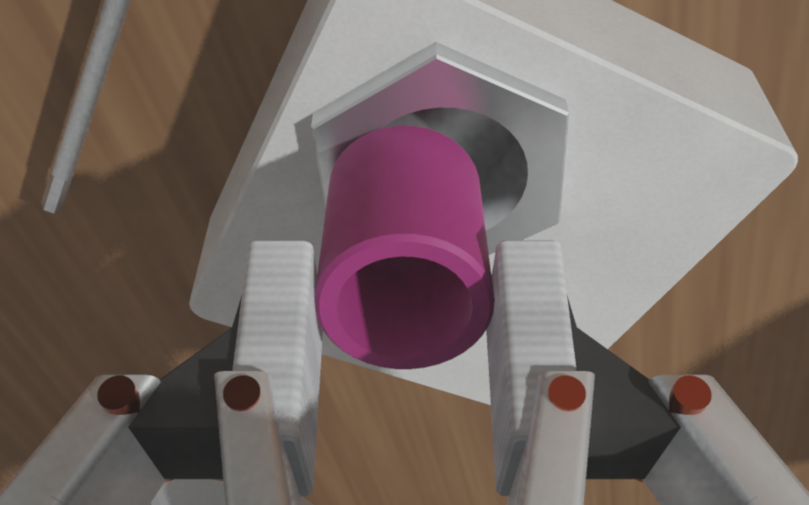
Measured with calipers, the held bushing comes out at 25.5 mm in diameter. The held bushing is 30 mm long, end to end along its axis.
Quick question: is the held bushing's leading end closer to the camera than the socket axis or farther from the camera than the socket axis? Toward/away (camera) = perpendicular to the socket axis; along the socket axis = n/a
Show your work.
Leading end at [404, 191], socket at [441, 178]
Gap along the axis ≈ 1.6 mm
Pushed straight in, it lands at [404, 185]
Its miss has a component of 5.9 px farther from the camera
Scale that way ≈ 4.55 px/mm
Offset = 5.9 / 4.55 = 1.3 mm
=> Farther
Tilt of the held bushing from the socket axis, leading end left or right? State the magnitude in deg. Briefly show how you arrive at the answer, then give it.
Leading end at [404, 191]
20 mm back along its center line: [404, 265]
If it were straight, that would be at [404, 277]
The difference has a component of 0.6 px right
At about 6.62 px/mm, that's 0.6 / 6.62 = 0.1 mm
Its back end leans asin(0.1 / 20) = 0° that way
=> 0°
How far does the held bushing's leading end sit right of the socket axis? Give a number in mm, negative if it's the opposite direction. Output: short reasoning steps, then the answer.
Leading end at [404, 191], socket at [441, 178]
Gap along the axis ≈ 1.6 mm
Pushed straight in, it lands at [404, 185]
Its miss has a component of 37.7 px left
Scale that way ≈ 5.9 px/mm
Offset = 37.7 / 5.9 = 6.4 mm
=> -6.4
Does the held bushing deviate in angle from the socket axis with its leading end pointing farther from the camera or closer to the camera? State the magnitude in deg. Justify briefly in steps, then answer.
If it were straight, the held bushing would be seen about 40° from end-on
It's seen about 34° from end-on
Its back end leans 40 - 34 = 6° closer to the camera, so its leading end points farther from the camera
=> Farther, 6°
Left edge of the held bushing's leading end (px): [329, 194]
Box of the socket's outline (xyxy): [356, 107, 527, 240]
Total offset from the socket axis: 6.5 mm
